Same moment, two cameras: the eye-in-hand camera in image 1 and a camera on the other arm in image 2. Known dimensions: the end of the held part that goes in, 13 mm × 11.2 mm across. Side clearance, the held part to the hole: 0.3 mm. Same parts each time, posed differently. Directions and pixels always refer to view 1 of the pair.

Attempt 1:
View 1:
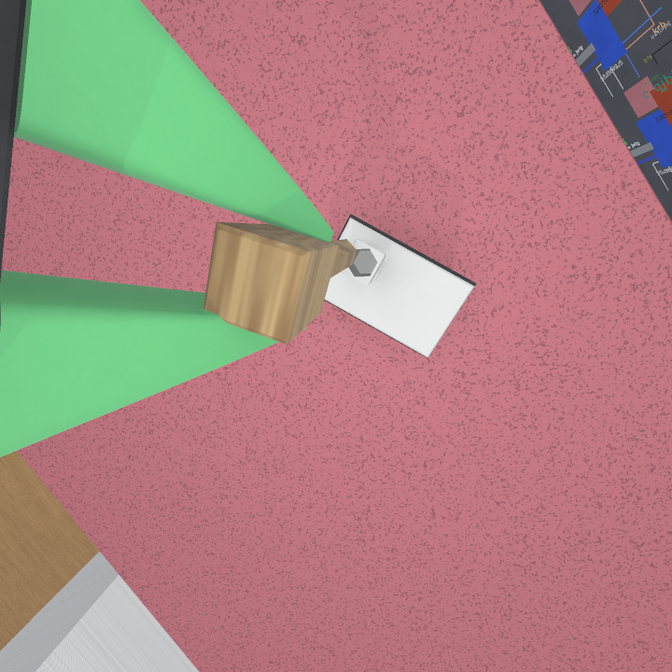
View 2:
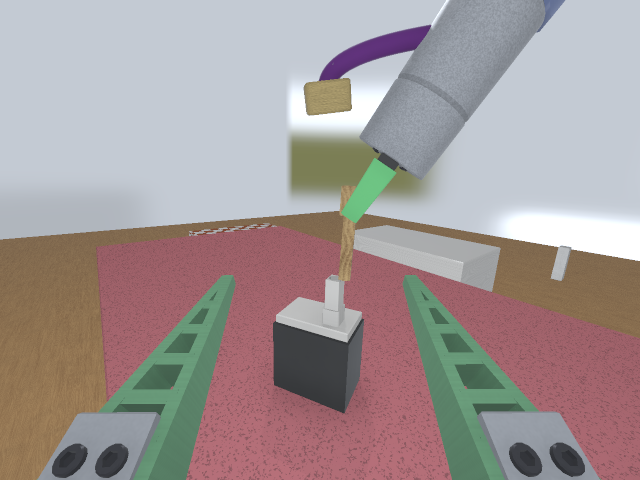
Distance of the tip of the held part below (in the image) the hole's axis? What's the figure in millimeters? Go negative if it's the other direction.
-4.0
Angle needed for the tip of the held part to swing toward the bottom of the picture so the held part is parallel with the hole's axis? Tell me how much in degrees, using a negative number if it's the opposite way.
5
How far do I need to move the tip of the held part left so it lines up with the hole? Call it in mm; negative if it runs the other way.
-8.4
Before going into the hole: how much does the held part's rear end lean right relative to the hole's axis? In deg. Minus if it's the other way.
-3
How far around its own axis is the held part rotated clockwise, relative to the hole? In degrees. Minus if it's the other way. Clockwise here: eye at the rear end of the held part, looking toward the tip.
-12
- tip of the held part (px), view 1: (342, 253)

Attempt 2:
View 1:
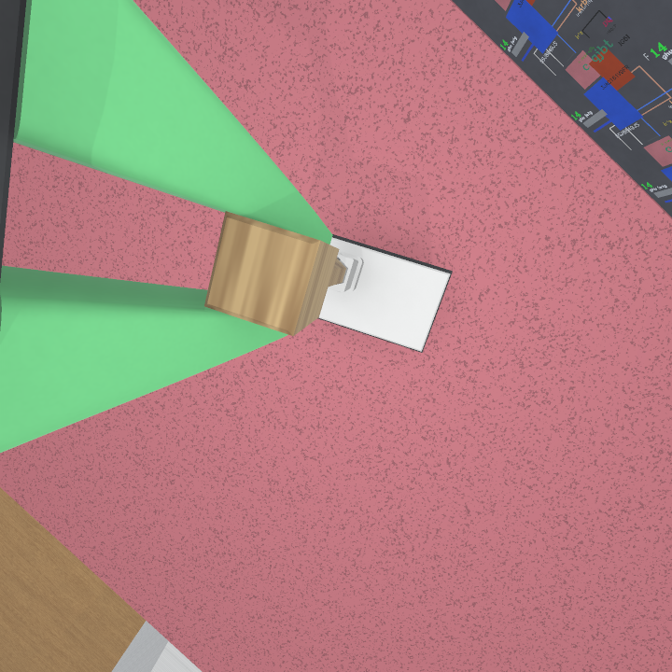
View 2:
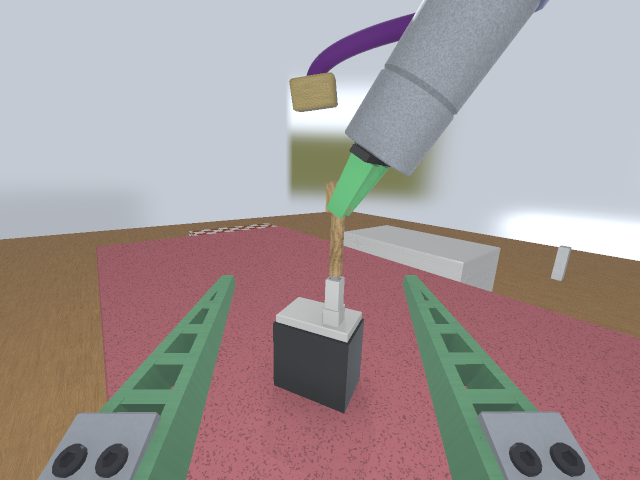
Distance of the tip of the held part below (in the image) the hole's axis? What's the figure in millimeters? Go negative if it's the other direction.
0.0
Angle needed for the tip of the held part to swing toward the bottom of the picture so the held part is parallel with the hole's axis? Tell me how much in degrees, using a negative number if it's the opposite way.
0
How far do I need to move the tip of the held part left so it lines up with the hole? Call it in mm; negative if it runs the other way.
0.0
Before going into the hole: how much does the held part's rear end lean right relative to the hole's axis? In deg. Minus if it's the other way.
0
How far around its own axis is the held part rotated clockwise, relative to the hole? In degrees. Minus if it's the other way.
0
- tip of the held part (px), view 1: (332, 271)

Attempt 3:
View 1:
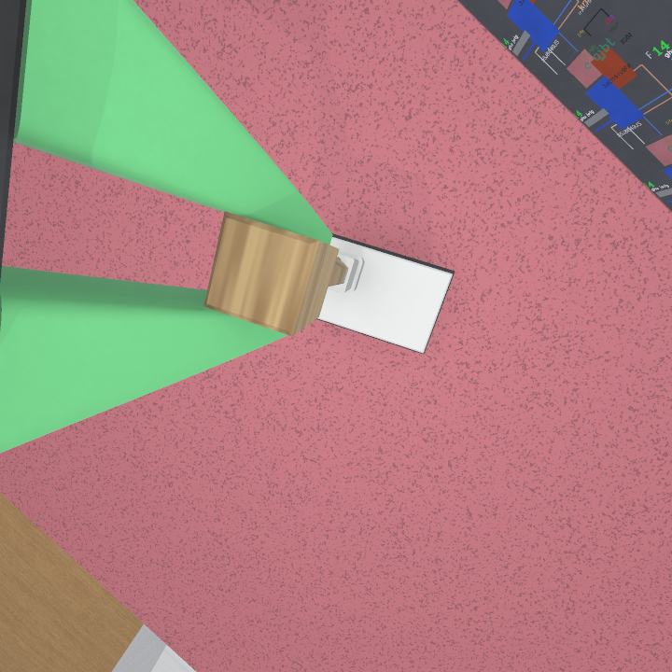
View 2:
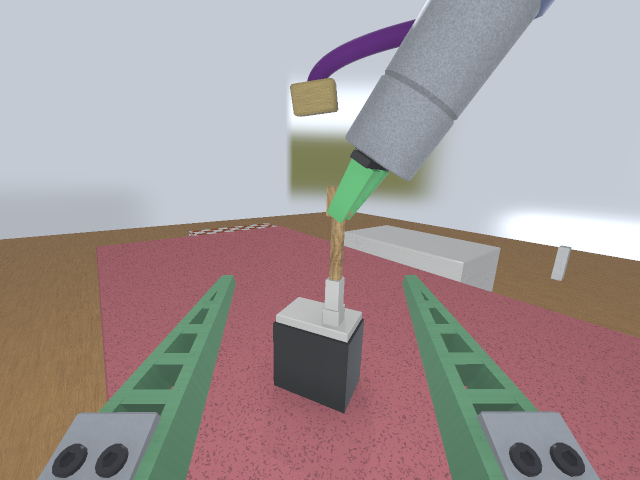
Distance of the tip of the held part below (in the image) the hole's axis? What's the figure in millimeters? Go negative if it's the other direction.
-0.2
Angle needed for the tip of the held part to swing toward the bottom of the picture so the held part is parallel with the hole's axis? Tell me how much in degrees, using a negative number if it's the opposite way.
0
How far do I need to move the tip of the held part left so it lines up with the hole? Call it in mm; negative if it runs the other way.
-0.2
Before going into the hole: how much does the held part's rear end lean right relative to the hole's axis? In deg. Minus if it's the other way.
0
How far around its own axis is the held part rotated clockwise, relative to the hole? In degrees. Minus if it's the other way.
0
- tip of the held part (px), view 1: (333, 271)

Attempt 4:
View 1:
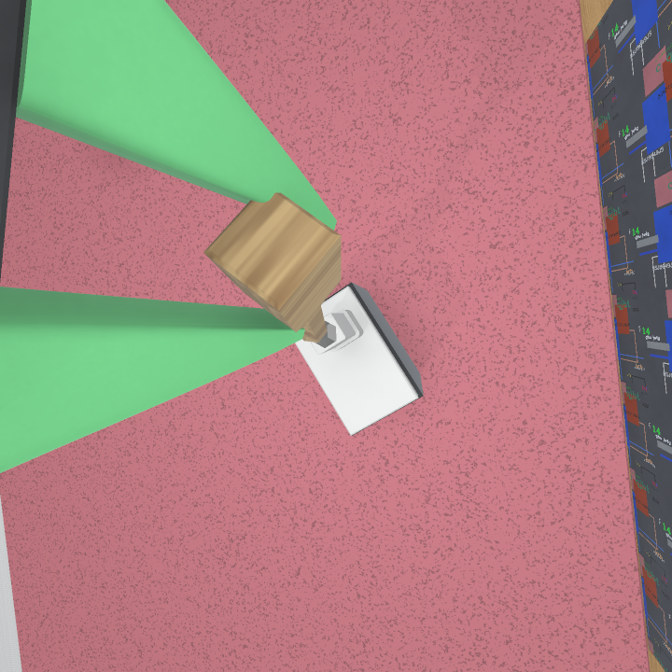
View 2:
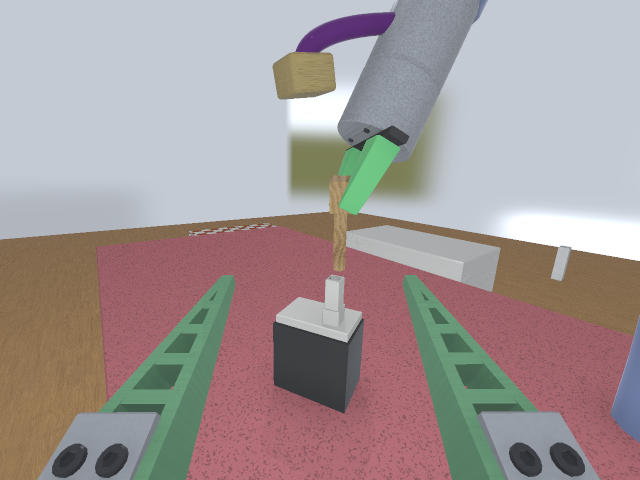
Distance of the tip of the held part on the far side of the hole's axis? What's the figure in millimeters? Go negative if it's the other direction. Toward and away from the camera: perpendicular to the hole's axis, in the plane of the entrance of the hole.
1.5
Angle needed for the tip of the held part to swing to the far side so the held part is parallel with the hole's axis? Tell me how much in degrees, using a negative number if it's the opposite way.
-14
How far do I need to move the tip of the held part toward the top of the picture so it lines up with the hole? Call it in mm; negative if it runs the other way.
-3.1
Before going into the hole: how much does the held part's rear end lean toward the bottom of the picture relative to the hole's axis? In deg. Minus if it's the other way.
-11
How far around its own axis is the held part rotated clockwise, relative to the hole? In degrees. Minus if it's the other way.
-21
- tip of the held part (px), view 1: (312, 329)

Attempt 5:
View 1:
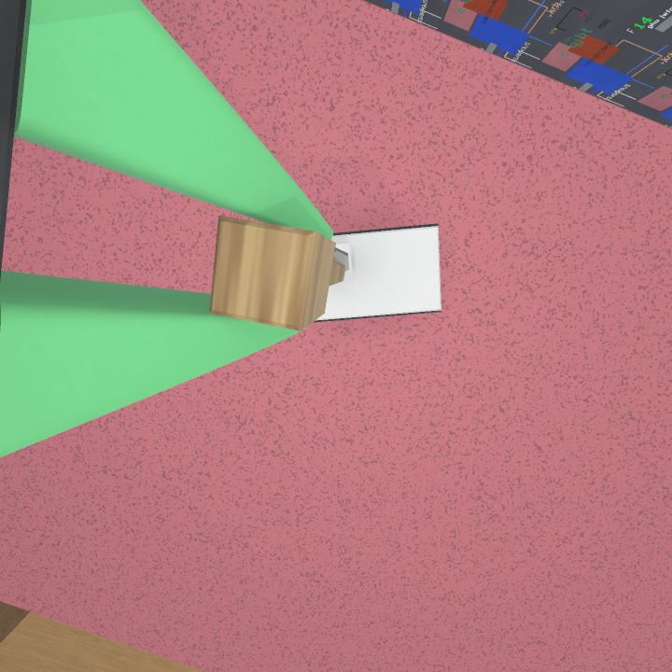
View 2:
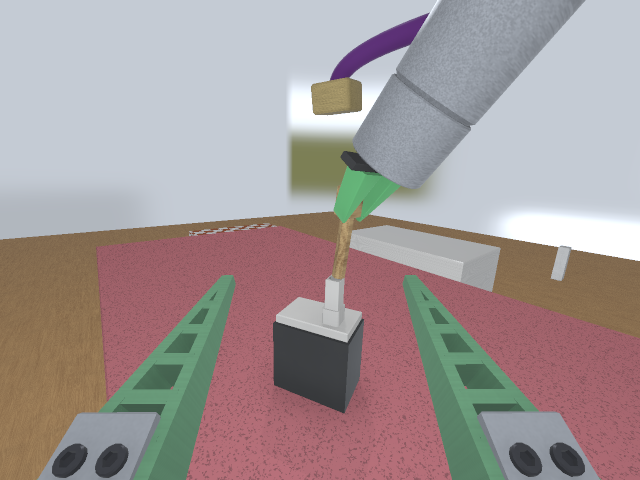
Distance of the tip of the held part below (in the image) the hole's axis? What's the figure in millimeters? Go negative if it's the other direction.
4.0
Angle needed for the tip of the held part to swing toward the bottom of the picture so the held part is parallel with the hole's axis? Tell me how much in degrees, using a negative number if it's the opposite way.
0
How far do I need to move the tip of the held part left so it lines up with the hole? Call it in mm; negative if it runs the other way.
-1.3
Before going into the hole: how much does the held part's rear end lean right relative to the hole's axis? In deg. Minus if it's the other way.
-6
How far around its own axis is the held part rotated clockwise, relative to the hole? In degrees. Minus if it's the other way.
15
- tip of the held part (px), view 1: (332, 271)

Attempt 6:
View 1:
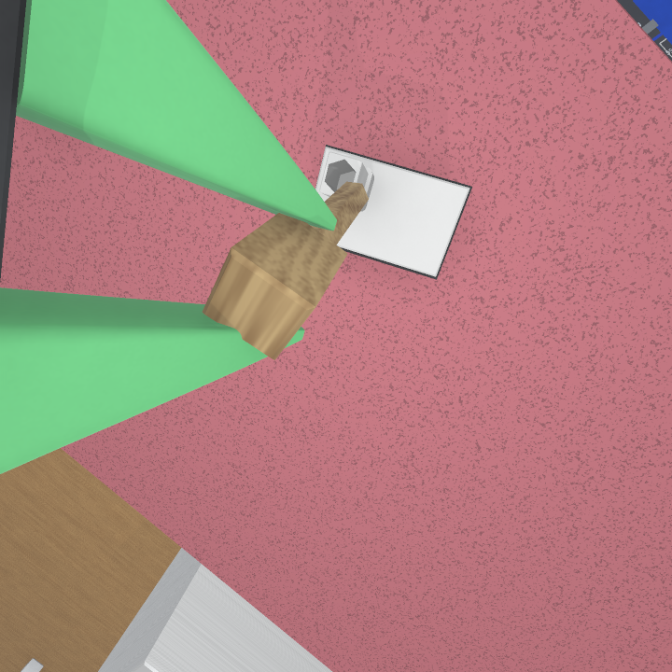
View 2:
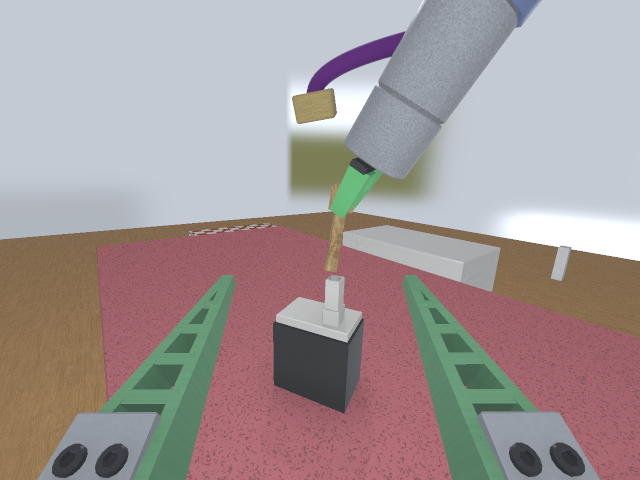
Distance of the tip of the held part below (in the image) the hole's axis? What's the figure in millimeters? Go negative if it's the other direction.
8.3
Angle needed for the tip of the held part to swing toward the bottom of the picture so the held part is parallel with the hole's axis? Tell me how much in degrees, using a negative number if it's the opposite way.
18
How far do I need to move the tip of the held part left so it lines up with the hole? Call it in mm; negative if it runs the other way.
6.1
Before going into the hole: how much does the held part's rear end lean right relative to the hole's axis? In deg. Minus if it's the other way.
-5
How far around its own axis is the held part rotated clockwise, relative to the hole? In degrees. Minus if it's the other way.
21
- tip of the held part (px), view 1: (353, 197)
